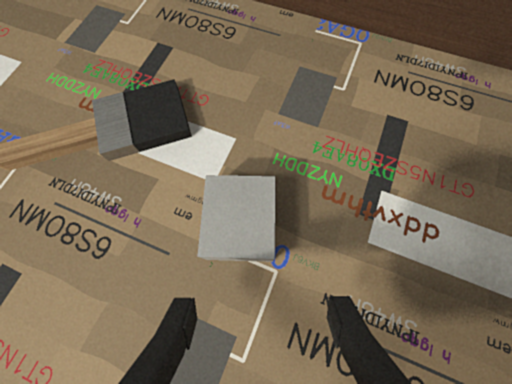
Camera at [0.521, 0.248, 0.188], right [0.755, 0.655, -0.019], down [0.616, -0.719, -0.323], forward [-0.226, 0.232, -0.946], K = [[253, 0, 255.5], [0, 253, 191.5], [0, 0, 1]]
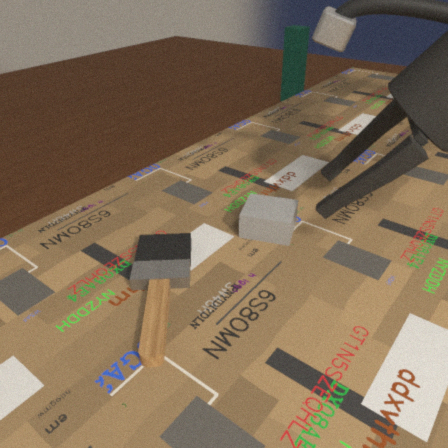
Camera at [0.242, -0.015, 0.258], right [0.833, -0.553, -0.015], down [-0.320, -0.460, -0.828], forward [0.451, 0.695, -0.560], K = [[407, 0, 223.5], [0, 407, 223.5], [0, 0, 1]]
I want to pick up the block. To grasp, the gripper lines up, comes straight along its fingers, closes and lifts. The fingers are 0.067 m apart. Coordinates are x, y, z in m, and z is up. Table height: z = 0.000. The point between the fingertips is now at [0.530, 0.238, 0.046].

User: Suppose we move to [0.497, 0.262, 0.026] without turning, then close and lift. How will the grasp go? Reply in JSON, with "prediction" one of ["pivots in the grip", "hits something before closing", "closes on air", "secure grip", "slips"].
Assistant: {"prediction": "secure grip"}

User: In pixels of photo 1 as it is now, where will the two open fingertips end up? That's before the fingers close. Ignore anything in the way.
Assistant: [194, 237] and [299, 235]

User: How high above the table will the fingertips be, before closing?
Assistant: 0.026 m
